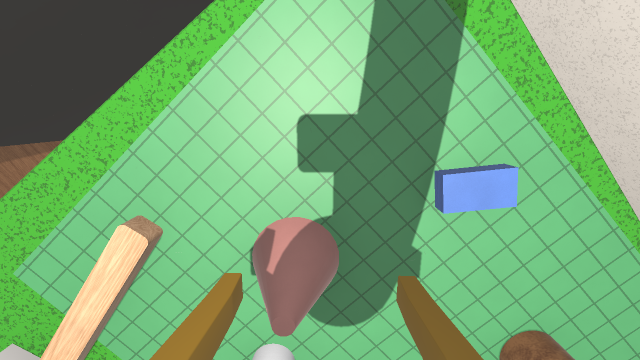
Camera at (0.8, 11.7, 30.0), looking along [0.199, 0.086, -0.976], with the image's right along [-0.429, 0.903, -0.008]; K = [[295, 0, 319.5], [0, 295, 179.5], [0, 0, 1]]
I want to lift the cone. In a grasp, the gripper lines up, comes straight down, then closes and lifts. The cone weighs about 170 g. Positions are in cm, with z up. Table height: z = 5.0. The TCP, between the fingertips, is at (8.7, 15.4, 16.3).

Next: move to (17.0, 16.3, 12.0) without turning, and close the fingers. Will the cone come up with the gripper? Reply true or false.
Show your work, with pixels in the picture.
Open fingertips: (227, 349) and (338, 351)
Their height above the table: 7.0 cm
Way in: clear.
Between the pads: nothing. They close 1.4 cm to the side of it.
Answer: false
